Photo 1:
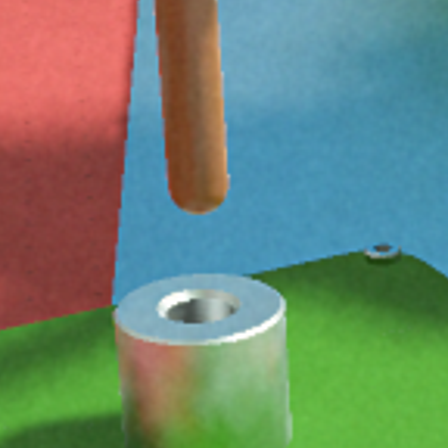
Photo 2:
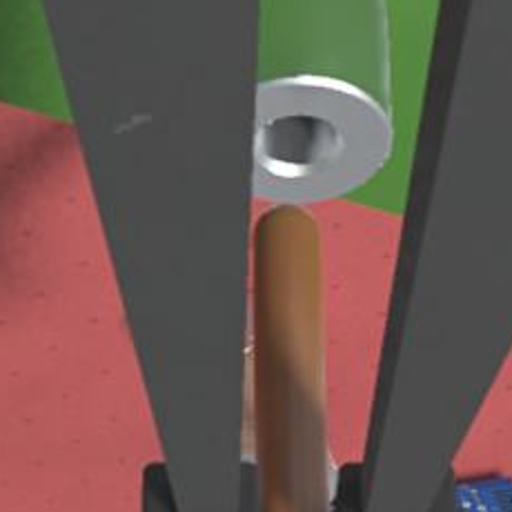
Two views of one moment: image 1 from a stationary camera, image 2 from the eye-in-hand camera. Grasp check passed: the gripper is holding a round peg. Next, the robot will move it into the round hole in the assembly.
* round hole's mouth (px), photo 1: [199, 306]
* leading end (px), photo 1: [200, 212]
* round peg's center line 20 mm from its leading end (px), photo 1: [188, 40]
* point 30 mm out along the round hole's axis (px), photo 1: [181, 50]
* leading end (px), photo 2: [285, 210]
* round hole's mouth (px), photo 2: [297, 146]
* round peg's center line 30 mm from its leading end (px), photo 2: [291, 476]
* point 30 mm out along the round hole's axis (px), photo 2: [303, 395]
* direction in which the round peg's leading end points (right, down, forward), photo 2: [0.00, -0.92, 0.39]
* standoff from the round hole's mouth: 10.2 mm
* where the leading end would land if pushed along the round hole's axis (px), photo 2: [284, 128]
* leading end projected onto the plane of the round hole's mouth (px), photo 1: [205, 295]
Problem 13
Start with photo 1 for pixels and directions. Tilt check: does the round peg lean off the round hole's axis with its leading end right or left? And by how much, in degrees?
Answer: 0°
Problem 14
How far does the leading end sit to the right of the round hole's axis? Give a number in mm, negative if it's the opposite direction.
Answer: 0.8
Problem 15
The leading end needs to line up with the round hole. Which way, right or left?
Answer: left
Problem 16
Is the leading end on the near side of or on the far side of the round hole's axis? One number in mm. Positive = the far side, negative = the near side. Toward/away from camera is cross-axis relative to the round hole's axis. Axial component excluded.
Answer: 3.0
